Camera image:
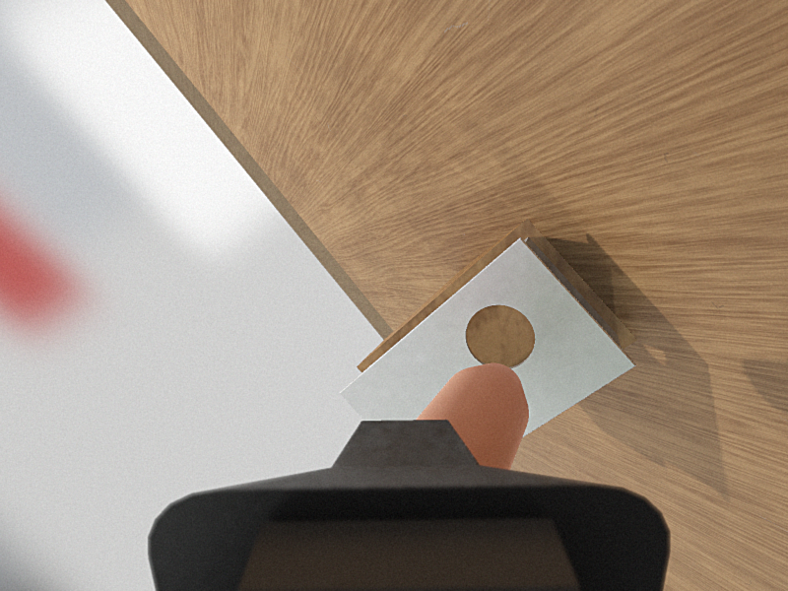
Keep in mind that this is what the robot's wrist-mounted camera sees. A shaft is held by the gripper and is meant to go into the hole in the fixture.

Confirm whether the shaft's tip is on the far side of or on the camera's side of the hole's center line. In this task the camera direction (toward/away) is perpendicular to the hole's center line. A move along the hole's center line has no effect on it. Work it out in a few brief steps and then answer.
Tip at x=496, y=387, hole at x=499, y=337
Gap along the axis ≈ 33.3 mm
Pushed straight in, it lands at x=507, y=350
Its miss has a component of 9.2 px away from the camera
Scale that way ≈ 2.39 px/mm
Offset = 9.2 / 2.39 = 3.8 mm
=> far side

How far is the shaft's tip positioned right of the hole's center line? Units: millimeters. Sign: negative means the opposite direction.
4.6

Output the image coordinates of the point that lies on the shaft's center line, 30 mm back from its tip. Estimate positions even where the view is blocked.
x=470, y=430

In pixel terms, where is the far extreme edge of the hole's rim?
x=489, y=367

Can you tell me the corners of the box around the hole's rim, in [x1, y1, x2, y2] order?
[465, 305, 535, 369]

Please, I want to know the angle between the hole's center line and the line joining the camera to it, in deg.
21°

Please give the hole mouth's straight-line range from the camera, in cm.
19.4 cm

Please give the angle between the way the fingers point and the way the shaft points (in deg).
24°

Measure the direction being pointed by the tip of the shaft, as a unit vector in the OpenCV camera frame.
[0.41, -0.23, 0.88]

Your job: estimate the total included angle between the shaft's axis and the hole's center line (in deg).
6°
